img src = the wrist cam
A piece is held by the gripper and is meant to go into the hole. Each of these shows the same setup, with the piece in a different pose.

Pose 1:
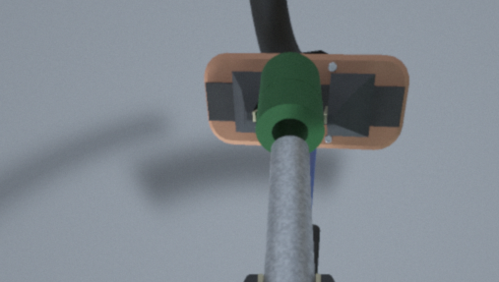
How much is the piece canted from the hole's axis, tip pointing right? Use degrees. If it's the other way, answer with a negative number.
0

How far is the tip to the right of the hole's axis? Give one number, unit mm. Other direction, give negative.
0

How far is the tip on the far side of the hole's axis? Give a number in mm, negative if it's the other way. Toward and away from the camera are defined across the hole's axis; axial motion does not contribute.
0

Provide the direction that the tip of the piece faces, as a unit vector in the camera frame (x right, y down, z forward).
[-0.01, -0.82, 0.58]

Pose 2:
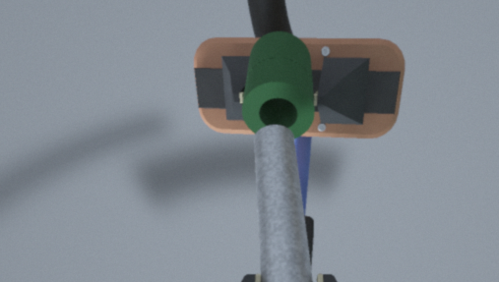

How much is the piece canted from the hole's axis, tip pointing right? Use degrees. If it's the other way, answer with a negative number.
-6

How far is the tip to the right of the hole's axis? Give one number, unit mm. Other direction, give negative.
-1

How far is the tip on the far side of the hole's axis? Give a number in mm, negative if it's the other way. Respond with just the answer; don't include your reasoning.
2

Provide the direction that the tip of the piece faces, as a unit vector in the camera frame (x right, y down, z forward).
[-0.11, -0.88, 0.47]

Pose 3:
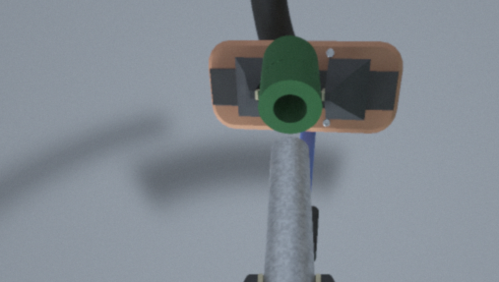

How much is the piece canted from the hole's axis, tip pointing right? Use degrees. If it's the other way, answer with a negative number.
0

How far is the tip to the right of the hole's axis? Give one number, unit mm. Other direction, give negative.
0

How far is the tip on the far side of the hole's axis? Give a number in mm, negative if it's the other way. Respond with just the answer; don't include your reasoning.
0

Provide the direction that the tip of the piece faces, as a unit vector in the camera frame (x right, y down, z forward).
[-0.01, -0.81, 0.58]

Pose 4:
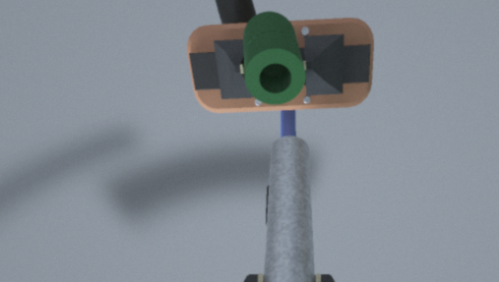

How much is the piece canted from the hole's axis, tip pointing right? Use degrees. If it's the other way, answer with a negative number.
7

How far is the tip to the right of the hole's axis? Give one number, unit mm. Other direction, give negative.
2

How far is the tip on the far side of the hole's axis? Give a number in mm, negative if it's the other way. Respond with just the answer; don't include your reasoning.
4

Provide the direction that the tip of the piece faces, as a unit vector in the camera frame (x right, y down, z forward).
[-0.01, -0.82, 0.58]

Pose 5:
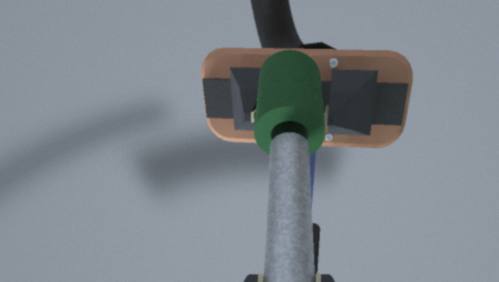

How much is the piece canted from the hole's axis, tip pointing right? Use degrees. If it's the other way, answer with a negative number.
0

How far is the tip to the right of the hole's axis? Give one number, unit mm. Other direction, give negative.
0

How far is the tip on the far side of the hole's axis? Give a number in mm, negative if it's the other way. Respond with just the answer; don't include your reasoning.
0

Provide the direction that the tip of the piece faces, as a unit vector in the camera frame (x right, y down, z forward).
[-0.01, -0.84, 0.55]

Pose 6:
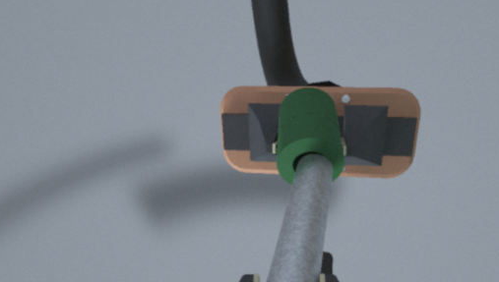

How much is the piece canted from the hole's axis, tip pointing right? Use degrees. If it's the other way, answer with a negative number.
9

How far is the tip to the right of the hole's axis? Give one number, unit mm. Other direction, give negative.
2

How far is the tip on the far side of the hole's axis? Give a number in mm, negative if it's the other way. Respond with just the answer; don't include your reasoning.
1

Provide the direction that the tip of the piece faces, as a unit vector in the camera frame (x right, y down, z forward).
[0.16, -0.69, 0.71]

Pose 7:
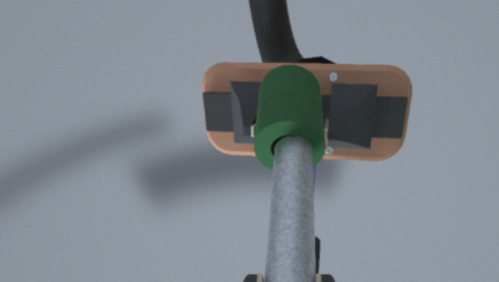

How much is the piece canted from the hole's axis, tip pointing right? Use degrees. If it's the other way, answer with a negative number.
1

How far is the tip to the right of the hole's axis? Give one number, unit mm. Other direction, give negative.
2

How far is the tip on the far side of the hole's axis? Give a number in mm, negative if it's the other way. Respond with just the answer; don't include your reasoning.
-1

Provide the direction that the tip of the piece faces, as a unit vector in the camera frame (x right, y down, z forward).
[0.01, -0.82, 0.58]

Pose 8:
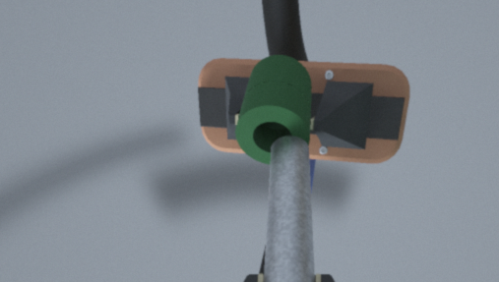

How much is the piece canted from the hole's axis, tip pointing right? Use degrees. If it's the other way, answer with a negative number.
-4

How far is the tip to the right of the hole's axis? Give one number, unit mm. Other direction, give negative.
7

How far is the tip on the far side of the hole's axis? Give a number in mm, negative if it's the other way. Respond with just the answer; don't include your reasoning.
4

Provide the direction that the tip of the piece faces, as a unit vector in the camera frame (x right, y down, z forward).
[-0.01, -0.82, 0.58]
